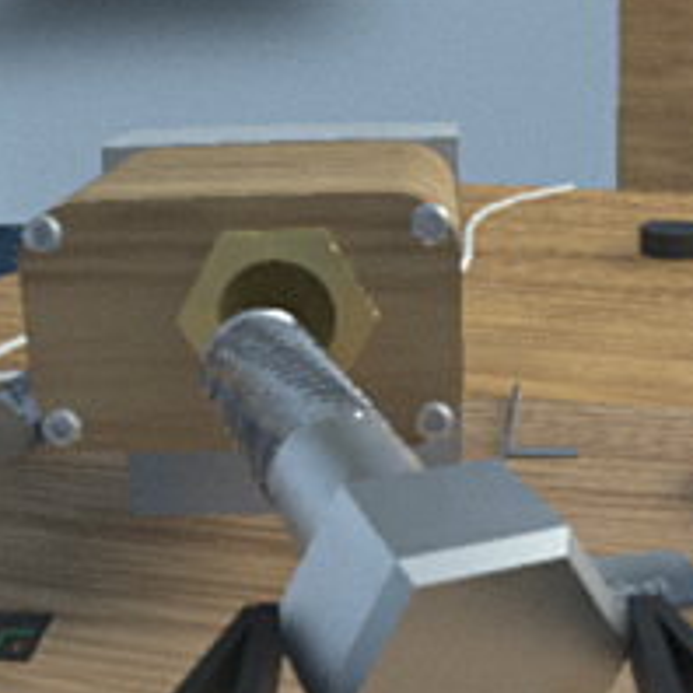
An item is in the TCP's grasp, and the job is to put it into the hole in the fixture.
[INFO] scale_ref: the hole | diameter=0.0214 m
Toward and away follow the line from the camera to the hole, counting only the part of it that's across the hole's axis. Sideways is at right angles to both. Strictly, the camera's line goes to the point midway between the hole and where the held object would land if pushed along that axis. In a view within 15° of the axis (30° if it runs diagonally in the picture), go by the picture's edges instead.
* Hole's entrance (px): (276,319)
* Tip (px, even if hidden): (257,364)
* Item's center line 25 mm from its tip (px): (295,418)
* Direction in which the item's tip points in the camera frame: [-0.43, -0.33, 0.84]
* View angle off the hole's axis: 17°
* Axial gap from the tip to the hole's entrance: 13.1 mm
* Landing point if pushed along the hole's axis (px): (266,341)
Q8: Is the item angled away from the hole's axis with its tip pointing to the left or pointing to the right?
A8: Left
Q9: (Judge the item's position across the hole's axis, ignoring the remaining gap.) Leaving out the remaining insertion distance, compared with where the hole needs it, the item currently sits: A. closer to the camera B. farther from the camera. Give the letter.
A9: B
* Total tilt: 21°
